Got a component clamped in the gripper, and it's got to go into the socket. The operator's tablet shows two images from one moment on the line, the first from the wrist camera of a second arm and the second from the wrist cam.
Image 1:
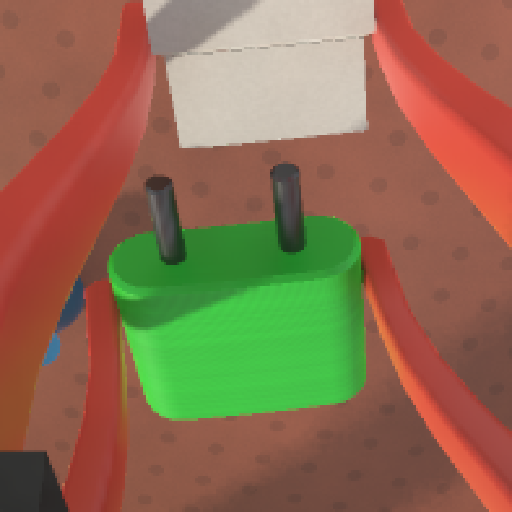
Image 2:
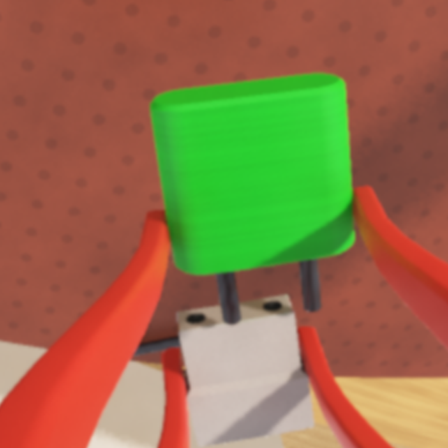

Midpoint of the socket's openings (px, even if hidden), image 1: (272, 122)
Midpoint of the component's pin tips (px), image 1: (221, 177)
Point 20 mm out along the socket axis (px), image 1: (282, 211)
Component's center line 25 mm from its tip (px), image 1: (238, 283)
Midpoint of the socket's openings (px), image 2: (234, 312)
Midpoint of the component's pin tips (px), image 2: (272, 315)
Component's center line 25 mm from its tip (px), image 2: (261, 221)
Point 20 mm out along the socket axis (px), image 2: (223, 241)
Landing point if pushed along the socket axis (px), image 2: (274, 324)
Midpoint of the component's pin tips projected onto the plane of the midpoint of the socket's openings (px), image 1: (219, 163)
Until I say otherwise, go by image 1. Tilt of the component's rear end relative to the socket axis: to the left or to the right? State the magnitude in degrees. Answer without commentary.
0°
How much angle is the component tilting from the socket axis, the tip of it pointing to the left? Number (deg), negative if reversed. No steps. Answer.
0
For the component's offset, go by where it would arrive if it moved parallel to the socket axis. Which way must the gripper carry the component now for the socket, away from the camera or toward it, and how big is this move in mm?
Away from the camera, 7.9 mm.
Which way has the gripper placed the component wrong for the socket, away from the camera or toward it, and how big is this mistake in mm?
Toward the camera, 7.9 mm.
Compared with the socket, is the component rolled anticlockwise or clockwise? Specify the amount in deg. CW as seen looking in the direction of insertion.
1° clockwise
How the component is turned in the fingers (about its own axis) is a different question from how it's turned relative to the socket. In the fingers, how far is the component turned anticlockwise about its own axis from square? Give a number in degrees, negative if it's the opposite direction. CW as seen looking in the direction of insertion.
5
